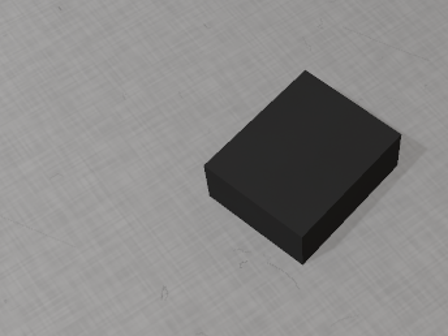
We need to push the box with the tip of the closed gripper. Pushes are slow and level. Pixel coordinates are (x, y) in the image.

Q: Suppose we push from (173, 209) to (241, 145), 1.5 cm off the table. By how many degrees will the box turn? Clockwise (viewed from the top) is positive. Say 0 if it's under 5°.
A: 20
